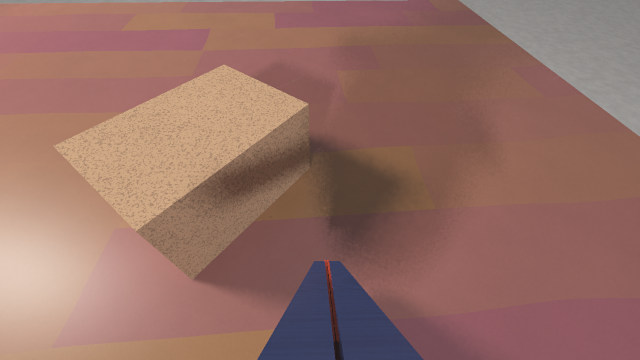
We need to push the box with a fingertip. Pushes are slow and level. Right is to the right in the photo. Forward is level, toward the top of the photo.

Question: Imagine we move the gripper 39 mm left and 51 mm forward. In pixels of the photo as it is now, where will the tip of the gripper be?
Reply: (251, 172)

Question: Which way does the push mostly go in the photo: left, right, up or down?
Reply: up

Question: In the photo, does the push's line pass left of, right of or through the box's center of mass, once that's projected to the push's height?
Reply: Right of it

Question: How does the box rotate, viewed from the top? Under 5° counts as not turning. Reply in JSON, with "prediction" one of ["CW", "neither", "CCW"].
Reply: {"prediction": "CCW"}
